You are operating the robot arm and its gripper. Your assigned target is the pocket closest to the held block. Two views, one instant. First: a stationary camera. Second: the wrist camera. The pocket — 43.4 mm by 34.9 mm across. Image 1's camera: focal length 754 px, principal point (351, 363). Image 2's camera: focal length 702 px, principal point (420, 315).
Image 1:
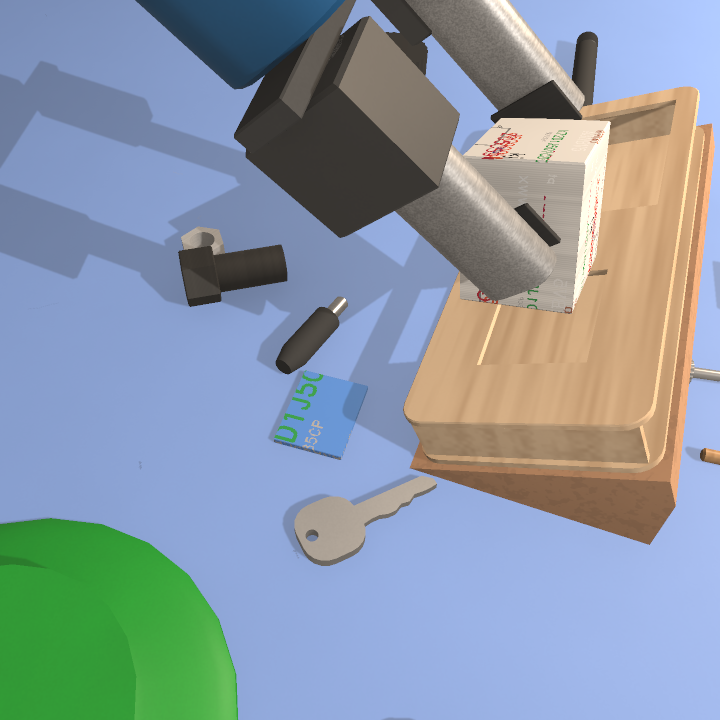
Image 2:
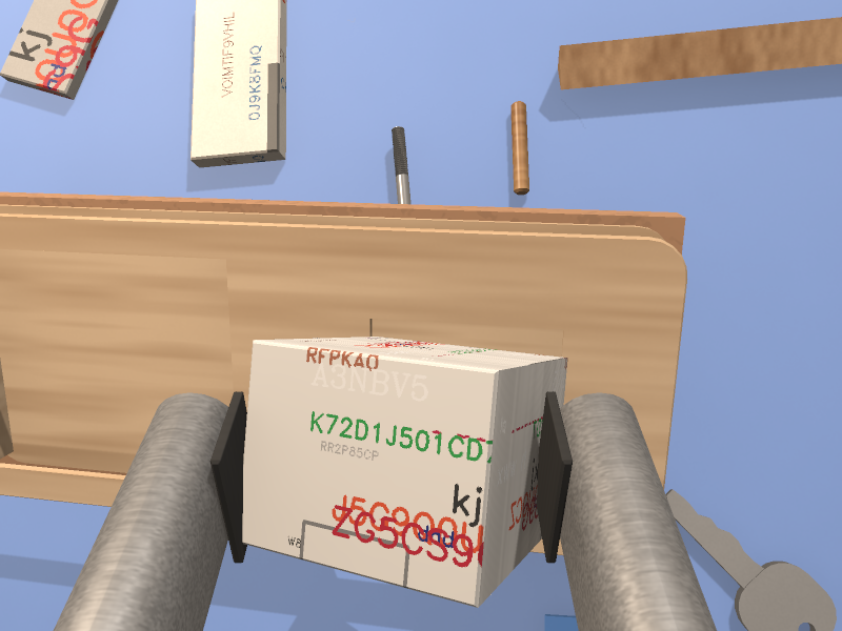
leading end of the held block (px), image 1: (530, 277)
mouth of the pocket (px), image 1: (543, 316)
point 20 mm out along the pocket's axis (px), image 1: (528, 269)
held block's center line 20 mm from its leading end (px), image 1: (534, 216)
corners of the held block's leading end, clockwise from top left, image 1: (497, 247), (594, 257), (570, 314), (461, 299)
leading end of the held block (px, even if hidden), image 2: (460, 426)
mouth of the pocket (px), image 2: (462, 397)
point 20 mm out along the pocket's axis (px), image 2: (451, 432)
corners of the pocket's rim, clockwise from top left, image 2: (369, 318), (563, 329), (554, 475), (370, 458)
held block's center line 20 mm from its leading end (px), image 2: (420, 440)
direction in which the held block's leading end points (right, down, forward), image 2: [0.41, 0.01, 0.91]
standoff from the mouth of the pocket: 0.0179 m
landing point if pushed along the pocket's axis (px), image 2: (469, 395)
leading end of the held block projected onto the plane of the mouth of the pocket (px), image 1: (544, 319)

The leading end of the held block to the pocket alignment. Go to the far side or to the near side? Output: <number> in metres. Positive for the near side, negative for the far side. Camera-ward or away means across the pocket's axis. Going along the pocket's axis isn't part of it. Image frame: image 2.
-0.0010

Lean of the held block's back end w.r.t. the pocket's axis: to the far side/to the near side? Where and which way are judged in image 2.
near side

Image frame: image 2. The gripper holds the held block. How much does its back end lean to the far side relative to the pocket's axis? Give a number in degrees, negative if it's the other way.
-10

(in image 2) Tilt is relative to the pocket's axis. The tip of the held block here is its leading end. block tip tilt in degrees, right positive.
18

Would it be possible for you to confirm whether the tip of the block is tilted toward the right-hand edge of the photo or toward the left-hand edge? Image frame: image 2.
It is tilted toward the right-hand edge.
